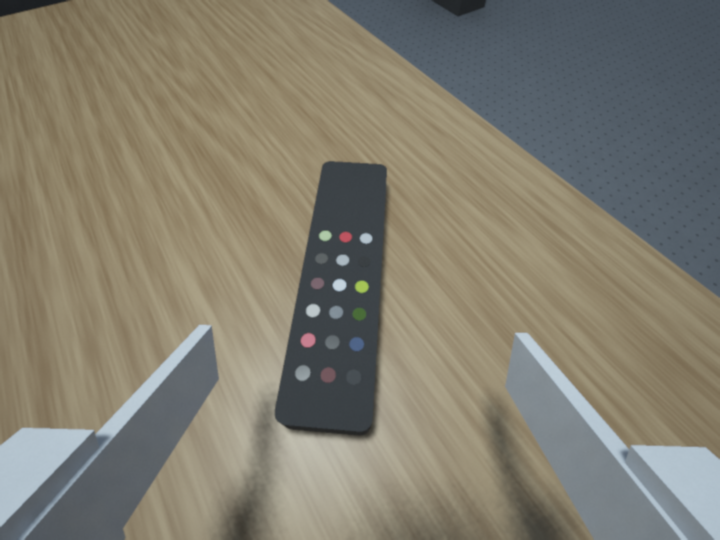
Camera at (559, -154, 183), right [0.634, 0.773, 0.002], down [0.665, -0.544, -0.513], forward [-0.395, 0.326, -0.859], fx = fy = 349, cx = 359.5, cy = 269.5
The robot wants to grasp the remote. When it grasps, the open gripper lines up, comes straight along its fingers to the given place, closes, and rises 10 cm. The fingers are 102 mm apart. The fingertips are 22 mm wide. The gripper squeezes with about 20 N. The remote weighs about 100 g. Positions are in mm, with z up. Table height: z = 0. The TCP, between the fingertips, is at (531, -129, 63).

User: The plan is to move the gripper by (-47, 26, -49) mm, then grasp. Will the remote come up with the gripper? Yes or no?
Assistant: Yes

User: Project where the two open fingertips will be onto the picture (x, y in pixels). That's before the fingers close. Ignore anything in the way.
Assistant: (251, 285) and (437, 289)

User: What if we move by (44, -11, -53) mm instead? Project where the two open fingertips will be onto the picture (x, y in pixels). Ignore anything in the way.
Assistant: (286, 487) and (530, 494)

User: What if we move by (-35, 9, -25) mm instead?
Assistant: (216, 298) and (438, 303)

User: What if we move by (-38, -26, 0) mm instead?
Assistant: (104, 316) and (379, 323)

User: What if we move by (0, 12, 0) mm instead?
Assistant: (247, 330) and (530, 337)

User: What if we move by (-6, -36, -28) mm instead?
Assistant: (152, 418) and (412, 425)

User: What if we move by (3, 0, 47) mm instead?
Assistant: (153, 299) and (596, 310)

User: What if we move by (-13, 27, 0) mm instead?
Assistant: (262, 282) and (524, 288)

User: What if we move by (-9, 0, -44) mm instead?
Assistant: (241, 366) and (459, 372)
